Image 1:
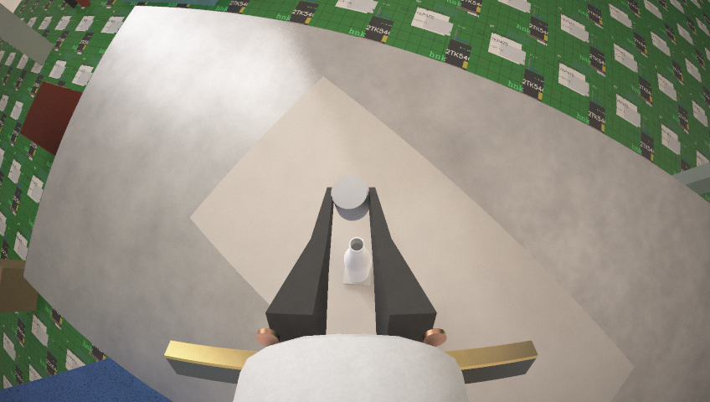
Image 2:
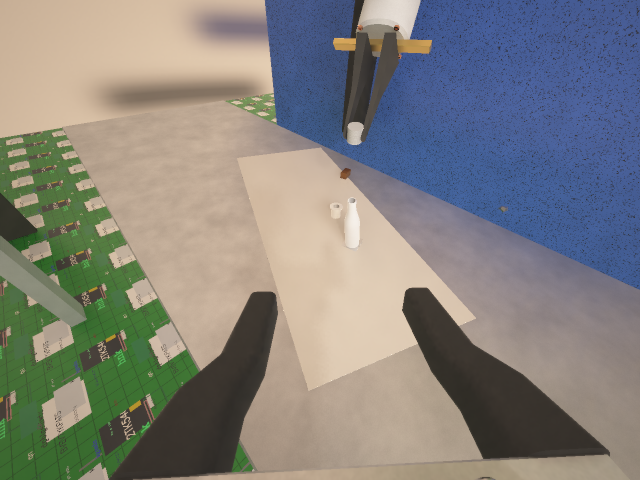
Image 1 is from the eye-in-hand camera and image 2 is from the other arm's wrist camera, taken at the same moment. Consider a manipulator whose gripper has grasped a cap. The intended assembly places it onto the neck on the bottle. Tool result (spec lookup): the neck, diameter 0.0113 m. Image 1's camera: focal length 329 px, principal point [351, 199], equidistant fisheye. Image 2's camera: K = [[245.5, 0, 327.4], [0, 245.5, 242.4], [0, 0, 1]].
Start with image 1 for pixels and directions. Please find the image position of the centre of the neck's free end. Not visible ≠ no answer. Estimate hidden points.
[356, 244]

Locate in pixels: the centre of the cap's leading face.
[352, 205]

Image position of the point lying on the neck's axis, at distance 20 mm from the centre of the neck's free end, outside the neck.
[356, 235]

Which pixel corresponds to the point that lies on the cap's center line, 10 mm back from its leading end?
[350, 196]

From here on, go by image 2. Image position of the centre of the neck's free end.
[351, 200]

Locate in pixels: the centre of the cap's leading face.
[354, 140]

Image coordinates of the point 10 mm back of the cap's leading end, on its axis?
[355, 131]

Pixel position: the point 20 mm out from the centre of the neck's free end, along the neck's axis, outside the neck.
[351, 189]

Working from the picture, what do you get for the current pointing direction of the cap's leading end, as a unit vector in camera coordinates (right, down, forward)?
[0.00, 0.55, 0.84]

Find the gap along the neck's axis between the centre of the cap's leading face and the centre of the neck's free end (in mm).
82.9

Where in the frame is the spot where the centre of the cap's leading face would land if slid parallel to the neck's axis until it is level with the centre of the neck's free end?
[354, 198]

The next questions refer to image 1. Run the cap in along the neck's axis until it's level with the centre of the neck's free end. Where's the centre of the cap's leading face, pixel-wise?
[355, 251]

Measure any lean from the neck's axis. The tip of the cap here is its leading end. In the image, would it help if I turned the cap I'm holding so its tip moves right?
No

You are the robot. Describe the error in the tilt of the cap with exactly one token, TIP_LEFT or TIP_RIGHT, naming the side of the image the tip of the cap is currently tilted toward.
TIP_RIGHT

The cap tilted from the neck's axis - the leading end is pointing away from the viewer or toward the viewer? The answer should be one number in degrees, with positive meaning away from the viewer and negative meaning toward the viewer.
+1

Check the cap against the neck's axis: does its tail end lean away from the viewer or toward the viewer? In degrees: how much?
1° toward

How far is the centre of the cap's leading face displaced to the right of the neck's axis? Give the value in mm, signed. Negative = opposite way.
-1.2

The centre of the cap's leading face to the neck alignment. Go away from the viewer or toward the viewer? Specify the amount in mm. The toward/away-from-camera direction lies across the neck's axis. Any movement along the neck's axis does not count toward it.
5.0 mm away
